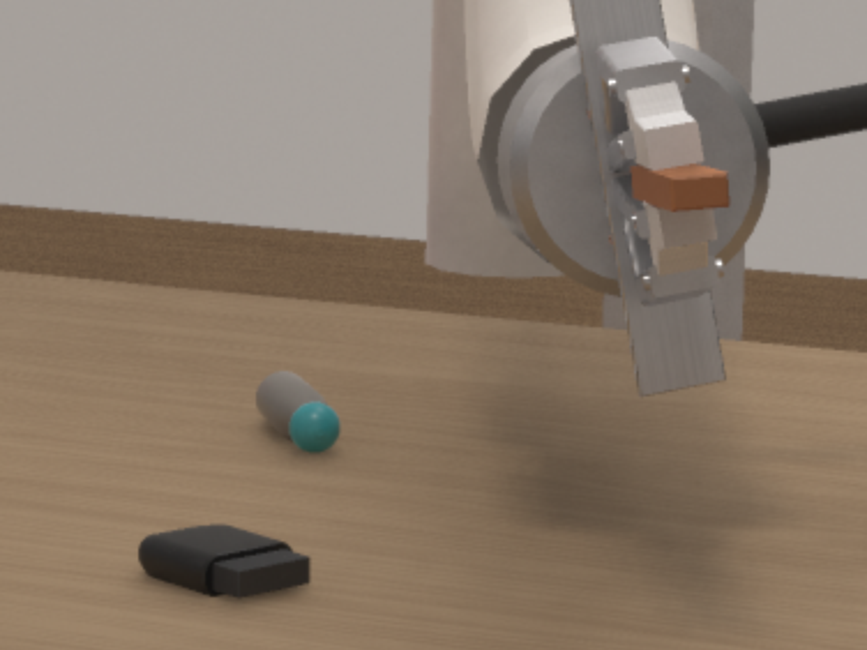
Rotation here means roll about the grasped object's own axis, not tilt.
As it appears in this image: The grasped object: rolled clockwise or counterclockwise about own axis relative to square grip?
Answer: Clockwise
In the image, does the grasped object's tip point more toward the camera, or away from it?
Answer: Toward
